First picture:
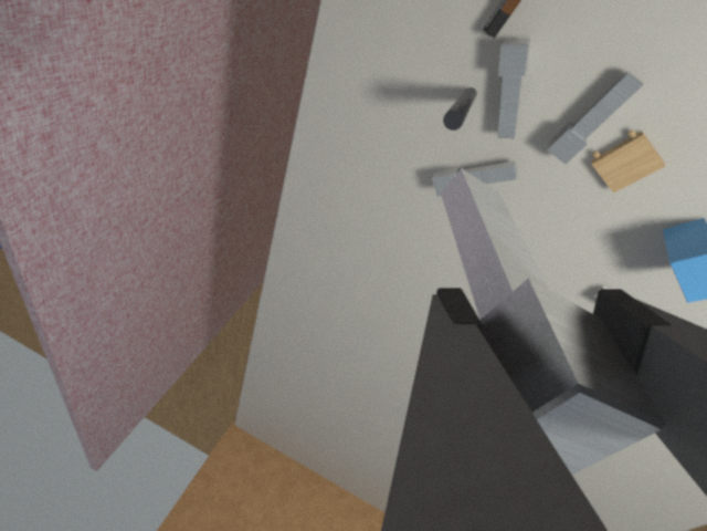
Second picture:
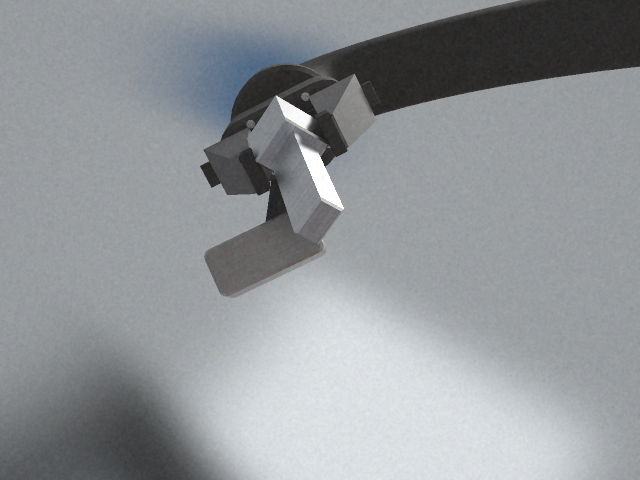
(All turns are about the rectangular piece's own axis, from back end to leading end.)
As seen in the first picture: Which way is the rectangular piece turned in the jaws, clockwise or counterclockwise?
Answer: Clockwise
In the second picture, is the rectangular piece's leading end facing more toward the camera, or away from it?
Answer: Toward
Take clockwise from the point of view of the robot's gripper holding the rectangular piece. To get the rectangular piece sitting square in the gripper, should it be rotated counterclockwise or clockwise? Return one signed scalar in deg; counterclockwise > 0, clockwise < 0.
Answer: 31
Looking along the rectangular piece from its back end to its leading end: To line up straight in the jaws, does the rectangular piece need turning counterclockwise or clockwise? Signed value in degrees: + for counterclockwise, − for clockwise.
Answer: 31
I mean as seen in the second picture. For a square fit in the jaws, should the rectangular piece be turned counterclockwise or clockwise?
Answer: Clockwise
